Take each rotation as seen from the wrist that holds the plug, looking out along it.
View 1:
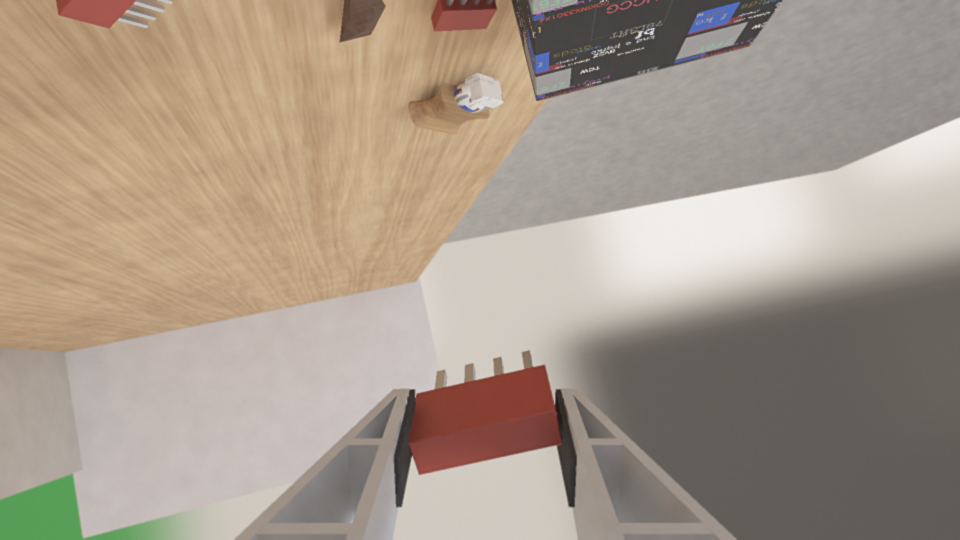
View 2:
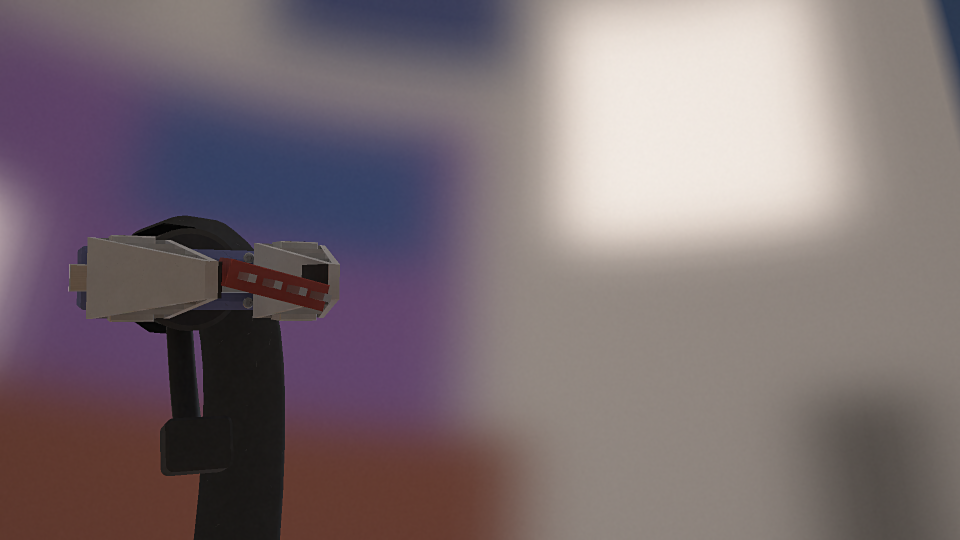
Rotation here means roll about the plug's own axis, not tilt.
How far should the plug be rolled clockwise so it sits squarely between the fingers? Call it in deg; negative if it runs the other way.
14
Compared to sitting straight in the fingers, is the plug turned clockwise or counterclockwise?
counterclockwise
